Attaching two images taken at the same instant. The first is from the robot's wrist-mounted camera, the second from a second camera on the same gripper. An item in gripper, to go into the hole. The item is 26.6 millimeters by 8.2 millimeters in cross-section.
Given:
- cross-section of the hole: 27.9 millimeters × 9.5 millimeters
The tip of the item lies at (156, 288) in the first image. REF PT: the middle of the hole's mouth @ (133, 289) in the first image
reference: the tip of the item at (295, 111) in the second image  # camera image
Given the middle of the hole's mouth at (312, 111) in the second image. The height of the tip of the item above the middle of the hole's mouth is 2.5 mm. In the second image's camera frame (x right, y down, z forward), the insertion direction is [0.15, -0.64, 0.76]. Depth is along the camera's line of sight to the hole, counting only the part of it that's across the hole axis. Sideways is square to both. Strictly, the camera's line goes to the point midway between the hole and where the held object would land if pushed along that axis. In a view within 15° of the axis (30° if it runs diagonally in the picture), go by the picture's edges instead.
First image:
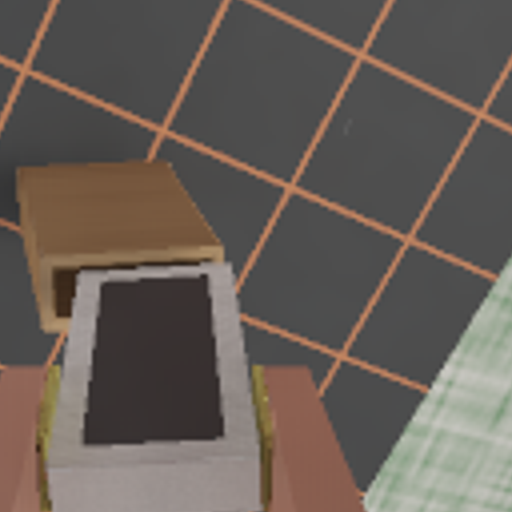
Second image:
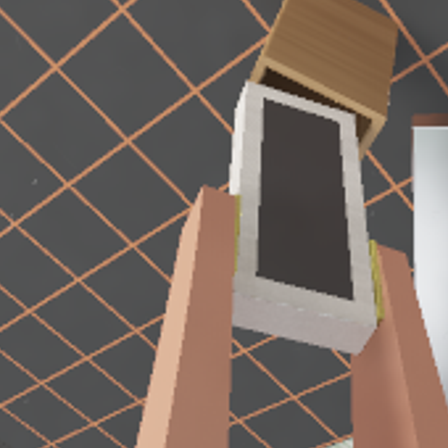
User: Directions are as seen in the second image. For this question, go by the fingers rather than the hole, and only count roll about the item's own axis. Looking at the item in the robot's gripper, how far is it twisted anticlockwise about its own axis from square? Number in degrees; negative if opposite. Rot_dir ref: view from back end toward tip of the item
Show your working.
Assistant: Across its tip, its midline runs from (241, 94) to (347, 128)
Square in the fingers, that would run from (242, 91) to (345, 131)
So it's rolled about 4° anticlockwise
So: 4
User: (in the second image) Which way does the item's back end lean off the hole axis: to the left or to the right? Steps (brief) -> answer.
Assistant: Tip at (295, 111)
50 mm back along its center line: (297, 257)
If it were straight, that would be at (254, 240)
The difference has a component of 46.3 px to the right
At about 5.31 px/mm, that's 46.3 / 5.31 = 8.7 mm
Its back end leans asin(8.7 / 50) = 10° that way, so its tip points to the left
So: Right
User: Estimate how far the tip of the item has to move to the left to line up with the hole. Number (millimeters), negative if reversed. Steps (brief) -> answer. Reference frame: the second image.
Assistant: Tip at (295, 111), hole at (312, 111)
Gap along the axis ≈ 2.5 mm
Pushed straight in, it lands at (296, 106)
Its miss has a component of 16.0 px to the left
Scale that way ≈ 4.2 px/mm
Offset = 16.0 / 4.2 = 3.8 mm
So: -3.8
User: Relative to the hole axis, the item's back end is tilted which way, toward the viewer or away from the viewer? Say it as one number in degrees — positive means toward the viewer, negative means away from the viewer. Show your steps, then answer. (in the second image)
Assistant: If it were straight, the item would be seen about 30° from end-on
It's seen about 33° from end-on
Its back end leans 33 - 30 = 3° away from the viewer, so its tip points toward the viewer
So: -3
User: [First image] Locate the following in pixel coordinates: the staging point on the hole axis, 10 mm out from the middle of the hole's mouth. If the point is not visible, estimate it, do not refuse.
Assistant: (142, 310)
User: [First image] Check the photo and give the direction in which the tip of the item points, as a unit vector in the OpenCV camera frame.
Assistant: [0.01, -0.42, 0.91]
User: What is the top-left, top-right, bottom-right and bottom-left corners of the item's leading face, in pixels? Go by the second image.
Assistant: (246, 80), (354, 114), (340, 141), (235, 109)
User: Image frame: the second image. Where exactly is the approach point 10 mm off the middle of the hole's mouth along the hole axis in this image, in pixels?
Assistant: (306, 132)
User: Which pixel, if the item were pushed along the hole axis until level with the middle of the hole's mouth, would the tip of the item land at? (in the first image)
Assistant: (154, 283)
